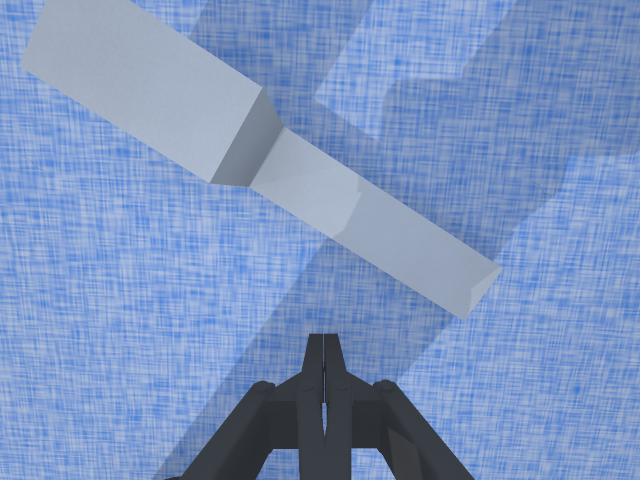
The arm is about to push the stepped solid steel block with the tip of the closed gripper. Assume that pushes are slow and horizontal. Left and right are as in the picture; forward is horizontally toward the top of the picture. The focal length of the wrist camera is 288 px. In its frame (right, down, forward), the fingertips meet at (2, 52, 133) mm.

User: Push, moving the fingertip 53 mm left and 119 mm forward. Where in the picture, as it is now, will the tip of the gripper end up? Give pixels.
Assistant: (191, 74)

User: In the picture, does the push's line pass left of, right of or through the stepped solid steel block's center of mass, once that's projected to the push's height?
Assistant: Left of it

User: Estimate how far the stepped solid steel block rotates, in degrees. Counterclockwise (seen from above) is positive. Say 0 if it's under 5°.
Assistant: -13
